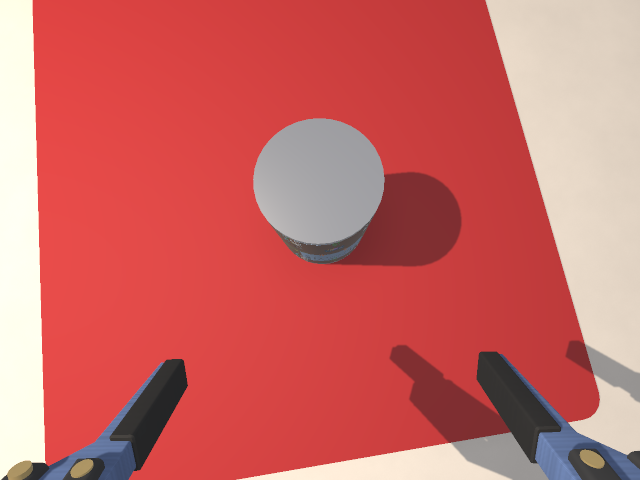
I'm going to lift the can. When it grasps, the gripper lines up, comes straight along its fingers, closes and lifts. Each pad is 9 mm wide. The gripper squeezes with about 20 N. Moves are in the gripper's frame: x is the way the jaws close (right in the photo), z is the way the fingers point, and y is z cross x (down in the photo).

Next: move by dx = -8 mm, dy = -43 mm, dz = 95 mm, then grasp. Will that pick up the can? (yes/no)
yes
